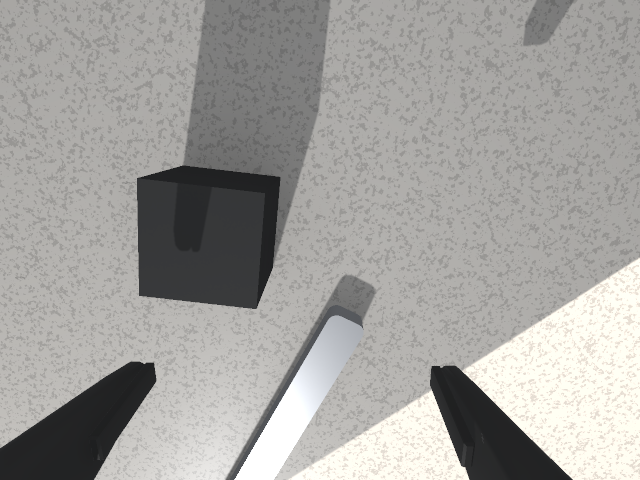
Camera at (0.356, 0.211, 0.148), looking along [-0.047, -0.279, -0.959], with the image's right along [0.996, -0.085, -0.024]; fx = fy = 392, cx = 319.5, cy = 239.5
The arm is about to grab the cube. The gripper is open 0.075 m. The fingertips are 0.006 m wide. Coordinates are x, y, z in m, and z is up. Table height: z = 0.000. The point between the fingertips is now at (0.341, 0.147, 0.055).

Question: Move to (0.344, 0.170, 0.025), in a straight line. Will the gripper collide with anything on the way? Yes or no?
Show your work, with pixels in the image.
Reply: Path of the gripper's tip: (292, 372) to (302, 256)
Height above the table: 0.055 m to 0.025 m
After 0.025 m, a finger hits the cube at (171, 283).
Answer: Yes
